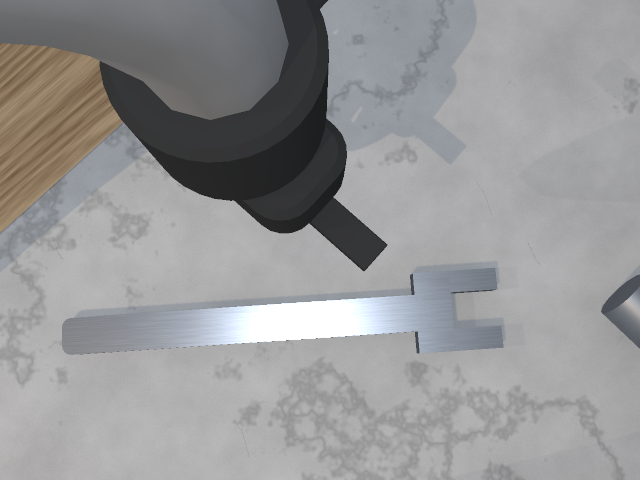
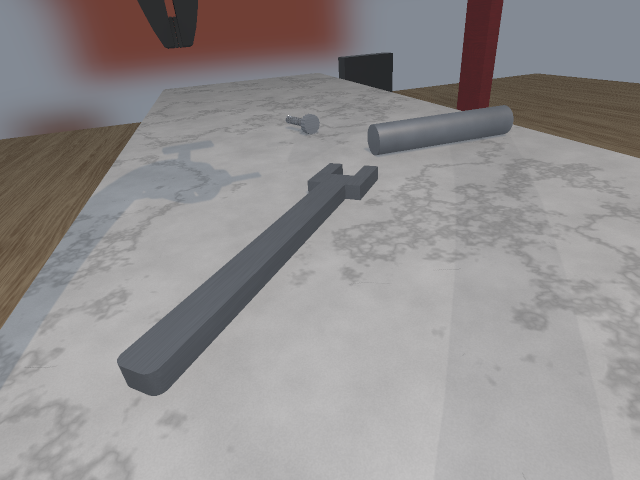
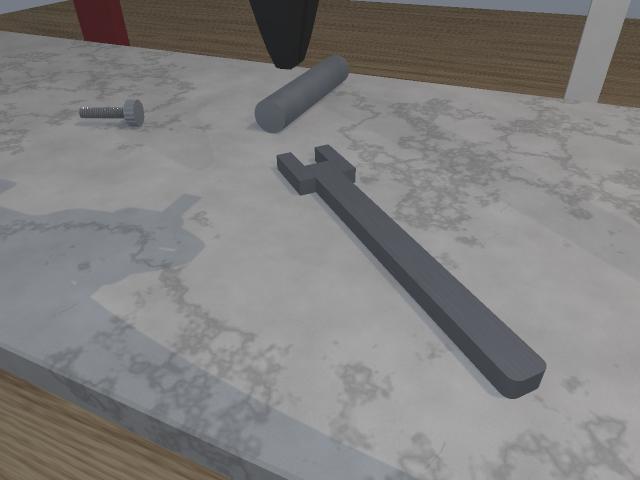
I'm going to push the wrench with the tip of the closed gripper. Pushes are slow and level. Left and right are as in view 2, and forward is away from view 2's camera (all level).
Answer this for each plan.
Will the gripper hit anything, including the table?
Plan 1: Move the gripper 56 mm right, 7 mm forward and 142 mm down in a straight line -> Yes.
